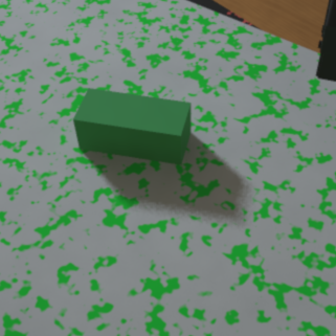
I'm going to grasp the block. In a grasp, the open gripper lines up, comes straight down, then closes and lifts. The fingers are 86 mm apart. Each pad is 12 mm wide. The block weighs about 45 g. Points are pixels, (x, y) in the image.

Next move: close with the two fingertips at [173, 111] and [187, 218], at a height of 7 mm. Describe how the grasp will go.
It slips out as the fingers close.
